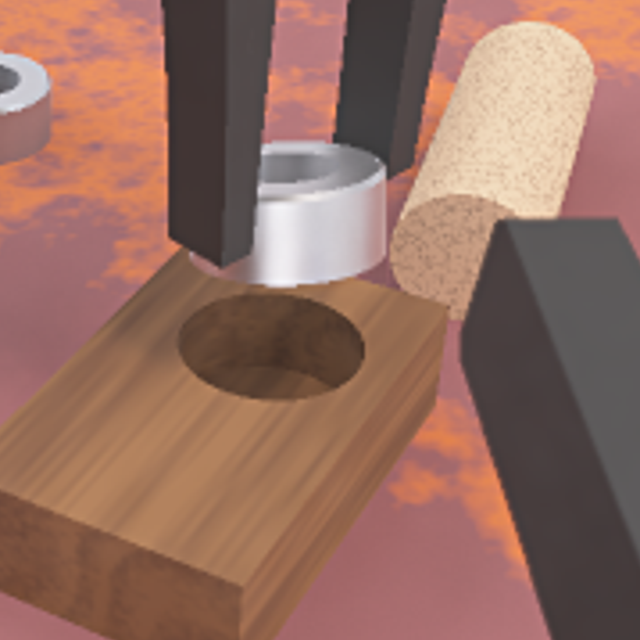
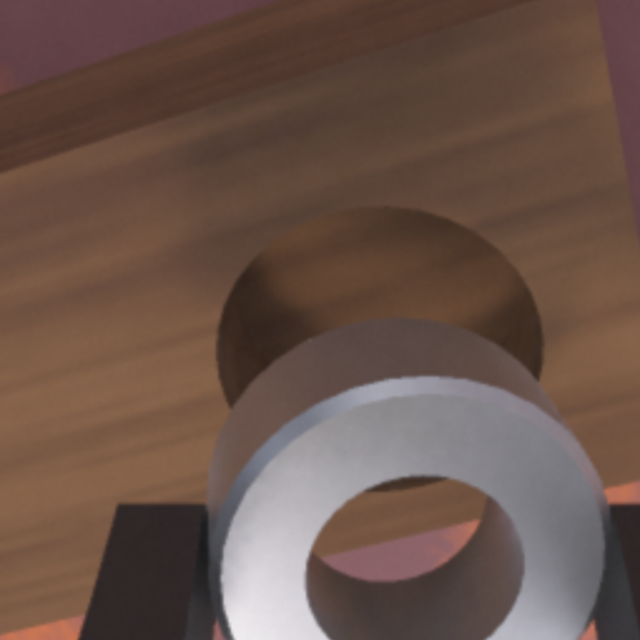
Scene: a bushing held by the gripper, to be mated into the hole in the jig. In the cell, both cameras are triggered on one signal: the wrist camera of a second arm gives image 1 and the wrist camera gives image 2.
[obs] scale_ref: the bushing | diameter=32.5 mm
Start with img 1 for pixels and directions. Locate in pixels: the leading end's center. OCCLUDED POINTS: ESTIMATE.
(287, 251)
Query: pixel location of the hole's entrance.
(270, 344)
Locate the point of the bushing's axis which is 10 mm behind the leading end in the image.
(286, 194)
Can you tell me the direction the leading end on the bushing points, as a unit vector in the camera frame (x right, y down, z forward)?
[0.10, 0.92, 0.38]
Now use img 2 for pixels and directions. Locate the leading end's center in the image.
(390, 495)
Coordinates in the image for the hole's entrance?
(379, 361)
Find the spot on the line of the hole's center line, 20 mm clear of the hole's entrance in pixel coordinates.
(381, 483)
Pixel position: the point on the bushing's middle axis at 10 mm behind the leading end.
(406, 548)
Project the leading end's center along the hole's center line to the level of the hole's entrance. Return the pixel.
(387, 374)
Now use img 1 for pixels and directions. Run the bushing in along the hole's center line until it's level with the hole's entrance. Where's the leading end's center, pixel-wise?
(280, 346)
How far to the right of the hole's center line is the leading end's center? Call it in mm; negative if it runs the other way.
+1.7
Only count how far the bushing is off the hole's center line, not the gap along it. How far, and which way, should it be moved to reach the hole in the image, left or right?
1.7 mm left
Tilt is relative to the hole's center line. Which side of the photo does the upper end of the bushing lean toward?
The left.
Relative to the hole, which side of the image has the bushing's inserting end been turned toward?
Right
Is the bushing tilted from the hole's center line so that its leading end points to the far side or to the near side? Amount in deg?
13° to the near side
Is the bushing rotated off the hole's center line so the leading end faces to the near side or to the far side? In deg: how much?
13° to the near side
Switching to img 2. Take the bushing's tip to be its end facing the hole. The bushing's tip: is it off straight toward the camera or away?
Away, by 12°.
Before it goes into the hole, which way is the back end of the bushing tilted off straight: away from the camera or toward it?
The back end is tilted 12° toward the camera.
